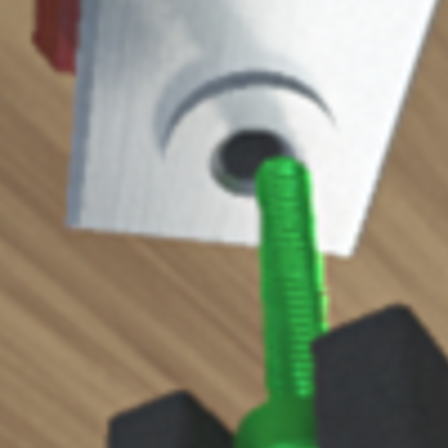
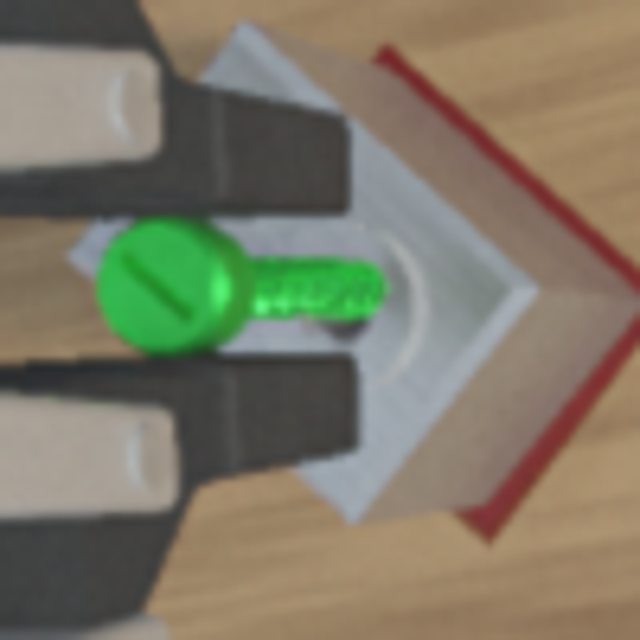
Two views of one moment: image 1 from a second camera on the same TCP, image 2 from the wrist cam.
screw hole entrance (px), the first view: (252, 163)
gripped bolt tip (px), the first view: (284, 177)
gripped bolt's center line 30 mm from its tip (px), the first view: (300, 424)
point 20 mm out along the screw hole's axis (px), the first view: (262, 308)
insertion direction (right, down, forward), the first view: [-0.01, -0.81, 0.58]
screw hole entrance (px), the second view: (335, 307)
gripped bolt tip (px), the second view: (360, 287)
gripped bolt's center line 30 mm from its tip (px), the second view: (198, 287)
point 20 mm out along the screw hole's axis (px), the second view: (218, 298)
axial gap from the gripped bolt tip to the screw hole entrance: 0.4 mm
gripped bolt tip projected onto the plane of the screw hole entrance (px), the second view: (361, 287)
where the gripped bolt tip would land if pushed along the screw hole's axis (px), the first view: (284, 175)
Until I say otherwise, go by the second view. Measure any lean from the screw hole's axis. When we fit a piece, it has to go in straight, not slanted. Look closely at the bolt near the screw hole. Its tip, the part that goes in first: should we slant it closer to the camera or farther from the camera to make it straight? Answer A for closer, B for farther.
A
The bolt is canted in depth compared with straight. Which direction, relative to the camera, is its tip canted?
Away from the camera
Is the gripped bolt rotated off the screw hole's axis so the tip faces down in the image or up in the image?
up
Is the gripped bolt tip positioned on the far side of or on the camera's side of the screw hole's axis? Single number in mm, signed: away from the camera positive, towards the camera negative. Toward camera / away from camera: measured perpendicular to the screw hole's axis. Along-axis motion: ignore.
-2.8
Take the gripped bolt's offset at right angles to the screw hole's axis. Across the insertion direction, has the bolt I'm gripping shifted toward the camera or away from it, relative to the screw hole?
It has shifted toward the camera.
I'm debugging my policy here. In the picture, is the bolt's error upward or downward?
Upward
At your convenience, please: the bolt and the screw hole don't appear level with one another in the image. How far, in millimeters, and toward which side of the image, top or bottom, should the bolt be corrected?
Toward the bottom, 2.2 mm
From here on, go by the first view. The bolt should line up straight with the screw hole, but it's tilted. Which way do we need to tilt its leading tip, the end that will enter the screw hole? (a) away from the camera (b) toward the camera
a
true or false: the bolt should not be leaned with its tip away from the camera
false
